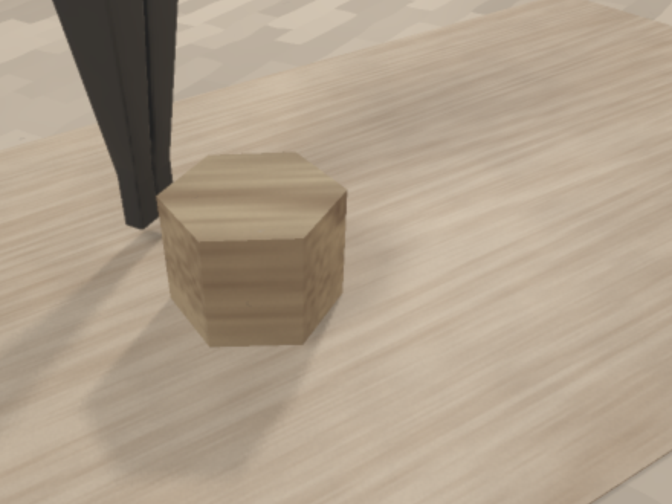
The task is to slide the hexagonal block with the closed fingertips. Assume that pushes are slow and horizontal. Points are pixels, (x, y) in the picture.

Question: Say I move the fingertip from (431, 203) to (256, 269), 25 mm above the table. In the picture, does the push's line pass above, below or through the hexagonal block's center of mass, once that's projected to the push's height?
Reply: Below it

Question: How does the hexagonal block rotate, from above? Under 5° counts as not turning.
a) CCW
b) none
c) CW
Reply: c
